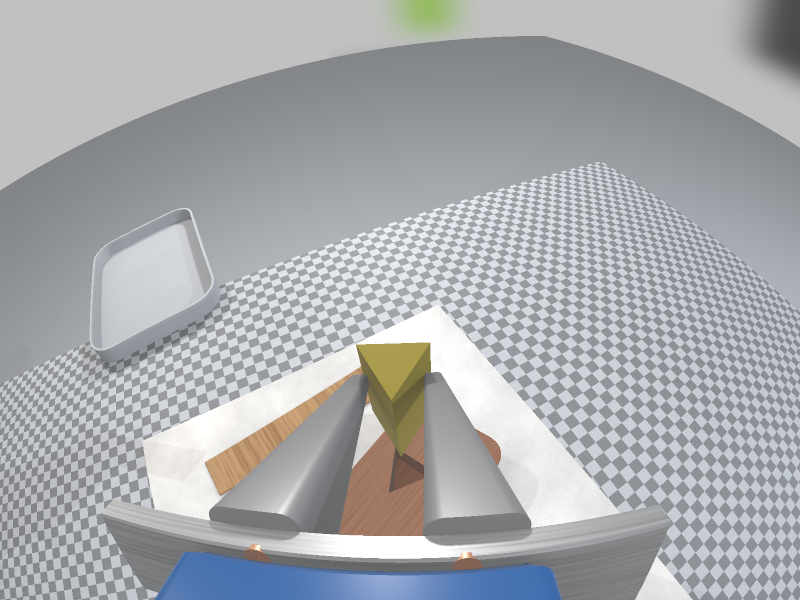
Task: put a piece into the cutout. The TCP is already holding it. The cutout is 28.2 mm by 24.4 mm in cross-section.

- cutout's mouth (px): (406, 470)
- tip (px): (401, 425)
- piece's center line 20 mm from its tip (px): (398, 402)
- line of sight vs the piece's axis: 26.1 degrees
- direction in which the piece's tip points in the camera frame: [0.07, 0.69, 0.72]
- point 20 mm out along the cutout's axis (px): (404, 457)
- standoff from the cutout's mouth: 60 mm
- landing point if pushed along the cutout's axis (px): (408, 471)
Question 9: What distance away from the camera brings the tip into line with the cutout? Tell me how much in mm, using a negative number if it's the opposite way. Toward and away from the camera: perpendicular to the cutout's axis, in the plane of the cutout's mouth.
1
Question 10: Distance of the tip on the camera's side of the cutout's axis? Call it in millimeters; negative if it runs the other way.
1
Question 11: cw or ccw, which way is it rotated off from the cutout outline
ccw
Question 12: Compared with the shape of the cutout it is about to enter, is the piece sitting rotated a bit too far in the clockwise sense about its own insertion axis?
No
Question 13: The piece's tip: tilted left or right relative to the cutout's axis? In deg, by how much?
0.1 degrees right
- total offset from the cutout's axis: 1 mm
